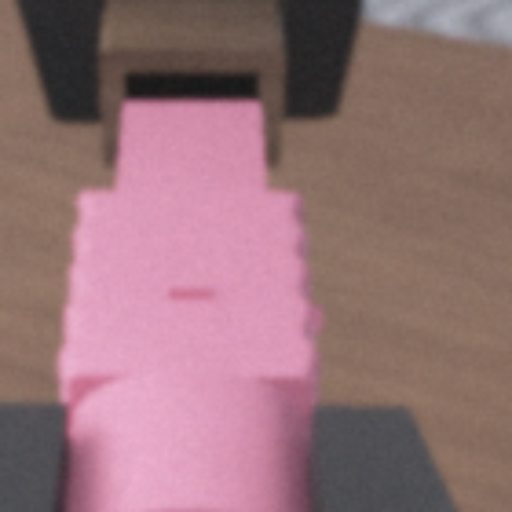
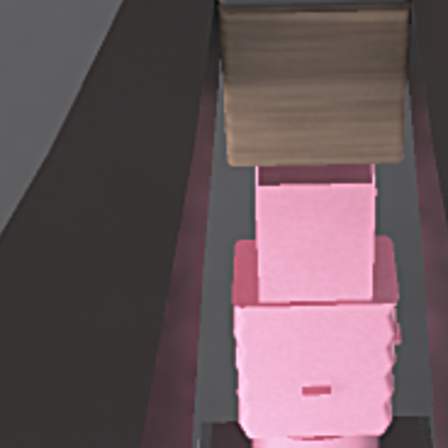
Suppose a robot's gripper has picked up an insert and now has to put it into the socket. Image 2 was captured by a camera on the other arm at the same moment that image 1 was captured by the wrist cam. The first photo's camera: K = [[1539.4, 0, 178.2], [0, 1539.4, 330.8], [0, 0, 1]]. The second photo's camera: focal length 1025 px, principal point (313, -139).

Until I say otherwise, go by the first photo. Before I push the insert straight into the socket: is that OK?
Yes. It's lined up and straight, so guide it straight in.
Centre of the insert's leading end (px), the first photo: (191, 138)
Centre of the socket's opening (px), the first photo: (192, 110)
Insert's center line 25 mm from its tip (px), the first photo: (190, 273)
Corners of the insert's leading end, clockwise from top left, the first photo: (127, 101), (256, 102), (253, 174), (129, 173)
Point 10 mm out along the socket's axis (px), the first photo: (191, 157)
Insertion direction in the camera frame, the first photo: [0.01, -0.59, 0.81]
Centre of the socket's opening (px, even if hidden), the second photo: (314, 118)
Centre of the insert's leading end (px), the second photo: (314, 157)
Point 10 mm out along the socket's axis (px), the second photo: (314, 181)
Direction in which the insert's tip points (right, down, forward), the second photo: [0.00, -0.88, -0.48]
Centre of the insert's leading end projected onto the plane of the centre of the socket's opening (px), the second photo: (314, 118)
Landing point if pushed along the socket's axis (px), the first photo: (192, 110)

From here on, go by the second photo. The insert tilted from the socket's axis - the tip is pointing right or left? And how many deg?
0.0°
